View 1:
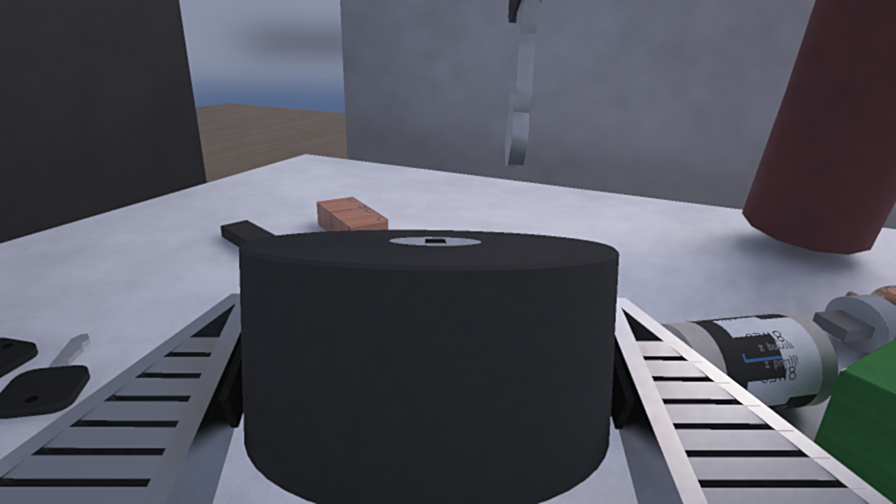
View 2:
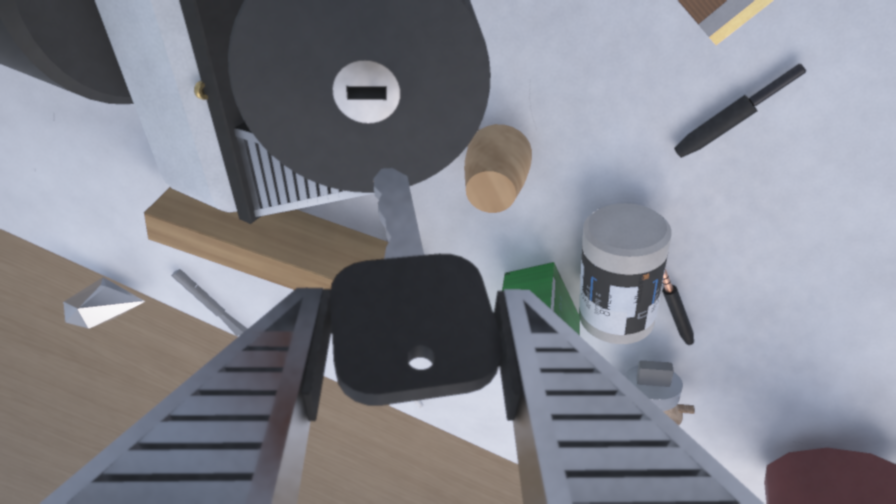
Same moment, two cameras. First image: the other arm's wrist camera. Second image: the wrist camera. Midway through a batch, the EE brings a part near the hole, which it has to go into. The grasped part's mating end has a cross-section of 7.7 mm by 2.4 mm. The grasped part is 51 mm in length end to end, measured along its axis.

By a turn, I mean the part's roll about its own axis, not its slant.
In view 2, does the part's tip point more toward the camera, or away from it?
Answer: away
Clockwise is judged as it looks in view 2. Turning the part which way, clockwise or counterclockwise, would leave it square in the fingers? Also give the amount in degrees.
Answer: counterclockwise, 1°
